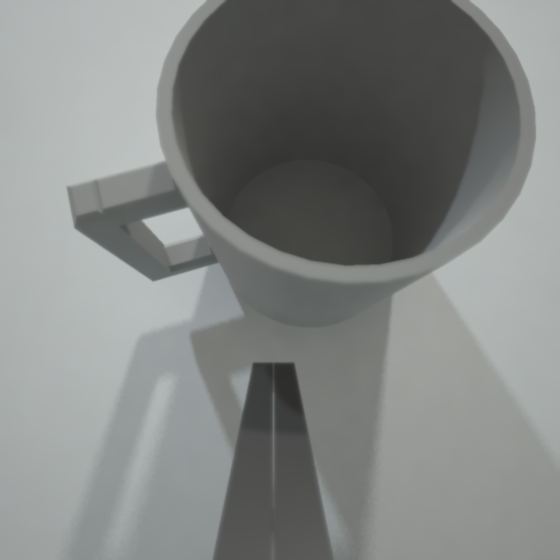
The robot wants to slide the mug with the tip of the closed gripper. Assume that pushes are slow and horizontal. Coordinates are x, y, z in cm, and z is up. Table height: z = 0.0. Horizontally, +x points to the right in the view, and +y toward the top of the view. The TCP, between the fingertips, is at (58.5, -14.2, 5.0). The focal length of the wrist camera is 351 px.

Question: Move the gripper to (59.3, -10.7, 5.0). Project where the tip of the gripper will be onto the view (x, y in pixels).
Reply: (298, 261)

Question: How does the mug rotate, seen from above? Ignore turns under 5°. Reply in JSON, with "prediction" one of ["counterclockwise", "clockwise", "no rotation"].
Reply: {"prediction": "no rotation"}

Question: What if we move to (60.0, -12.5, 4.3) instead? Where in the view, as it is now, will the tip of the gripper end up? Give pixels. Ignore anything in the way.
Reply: (318, 319)

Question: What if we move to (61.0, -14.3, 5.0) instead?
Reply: (356, 377)

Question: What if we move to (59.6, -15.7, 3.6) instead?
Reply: (305, 417)

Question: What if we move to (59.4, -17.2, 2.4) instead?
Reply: (298, 457)
